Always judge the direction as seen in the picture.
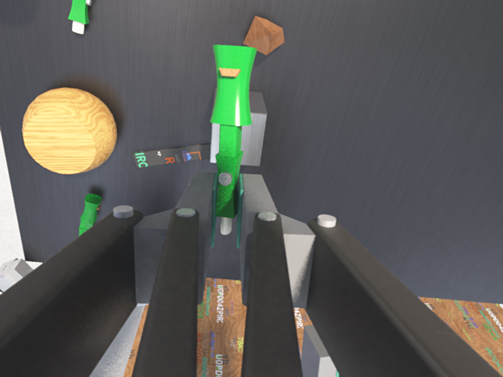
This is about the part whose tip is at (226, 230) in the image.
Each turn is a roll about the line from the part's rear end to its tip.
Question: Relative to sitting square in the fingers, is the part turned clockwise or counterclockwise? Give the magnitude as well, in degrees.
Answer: 11 degrees clockwise
